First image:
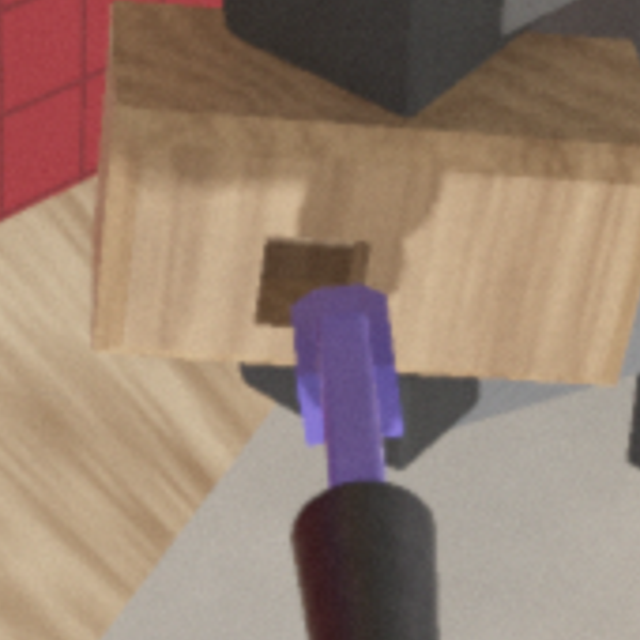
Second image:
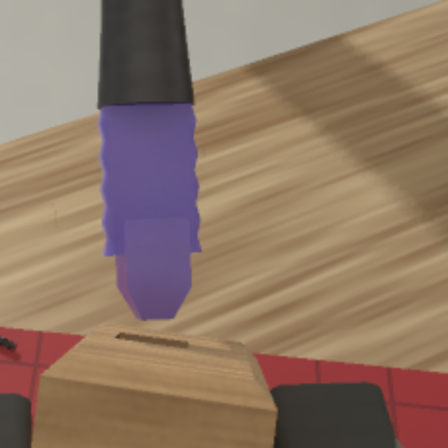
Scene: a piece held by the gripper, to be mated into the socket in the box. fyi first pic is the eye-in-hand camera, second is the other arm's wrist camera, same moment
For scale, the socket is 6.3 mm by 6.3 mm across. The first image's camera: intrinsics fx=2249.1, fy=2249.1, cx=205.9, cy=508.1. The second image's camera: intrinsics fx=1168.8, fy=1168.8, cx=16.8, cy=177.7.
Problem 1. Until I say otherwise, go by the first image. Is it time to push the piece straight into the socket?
Not yet. Tilt the piece's tail end 2.4° right and 9.0° towards the camera, pivoting on its leading end. Turn it 14.0° clockwise, as seen from its tail end. Shift the piece 1.5 mm left. Then guide it straight in.
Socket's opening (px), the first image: [311, 284]
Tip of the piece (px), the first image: [340, 304]
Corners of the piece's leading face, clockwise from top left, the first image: [315, 289], [361, 284], [365, 318], [319, 323]
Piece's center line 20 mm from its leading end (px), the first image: [365, 556]
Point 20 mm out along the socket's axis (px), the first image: [341, 486]
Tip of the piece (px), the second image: [154, 318]
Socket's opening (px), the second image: [152, 340]
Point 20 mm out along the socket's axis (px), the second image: [180, 115]
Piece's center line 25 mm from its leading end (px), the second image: [142, 33]
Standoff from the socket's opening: 2.0 mm
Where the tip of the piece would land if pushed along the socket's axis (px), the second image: [151, 341]
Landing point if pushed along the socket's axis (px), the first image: [337, 286]
